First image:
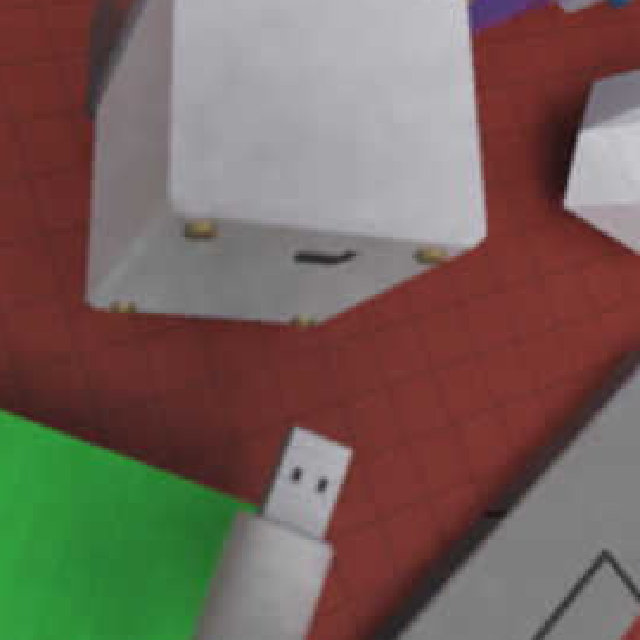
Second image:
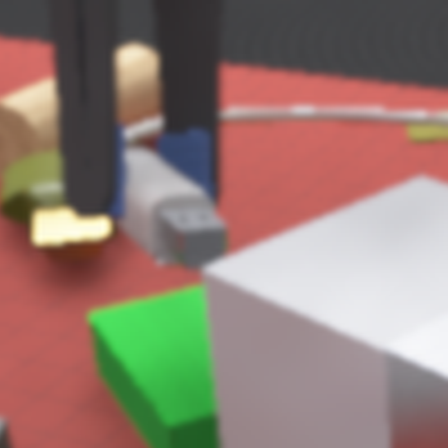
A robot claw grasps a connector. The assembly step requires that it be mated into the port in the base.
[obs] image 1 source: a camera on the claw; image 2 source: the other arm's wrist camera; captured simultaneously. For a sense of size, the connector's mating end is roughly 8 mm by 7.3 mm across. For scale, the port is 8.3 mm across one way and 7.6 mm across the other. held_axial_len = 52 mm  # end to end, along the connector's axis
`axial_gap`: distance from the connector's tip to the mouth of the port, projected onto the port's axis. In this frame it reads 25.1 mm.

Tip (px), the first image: [316, 438]
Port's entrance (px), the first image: [322, 257]
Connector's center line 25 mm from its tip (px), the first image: [248, 631]
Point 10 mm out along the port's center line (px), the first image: [324, 326]
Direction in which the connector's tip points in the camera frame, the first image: [0.35, -0.88, 0.31]
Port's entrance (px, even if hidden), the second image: [301, 301]
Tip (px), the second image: [204, 249]
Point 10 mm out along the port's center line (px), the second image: [257, 282]
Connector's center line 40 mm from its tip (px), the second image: [137, 191]
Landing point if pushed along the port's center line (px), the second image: [309, 293]
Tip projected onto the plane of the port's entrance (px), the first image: [312, 254]
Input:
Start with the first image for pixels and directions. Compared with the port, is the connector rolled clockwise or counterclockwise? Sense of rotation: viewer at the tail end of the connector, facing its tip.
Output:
Counterclockwise
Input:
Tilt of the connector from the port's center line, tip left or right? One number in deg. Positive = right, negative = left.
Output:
+21
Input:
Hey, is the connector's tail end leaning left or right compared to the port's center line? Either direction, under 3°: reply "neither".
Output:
Left
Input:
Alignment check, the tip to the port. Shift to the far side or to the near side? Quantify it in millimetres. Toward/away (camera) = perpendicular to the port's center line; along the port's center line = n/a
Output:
Far side, 1.3 mm
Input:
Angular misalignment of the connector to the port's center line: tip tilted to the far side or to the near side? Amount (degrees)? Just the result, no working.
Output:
Far side, 3°
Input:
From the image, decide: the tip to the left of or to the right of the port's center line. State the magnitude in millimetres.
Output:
Left, 1.4 mm
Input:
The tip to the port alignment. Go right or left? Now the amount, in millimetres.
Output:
Right, 1.4 mm
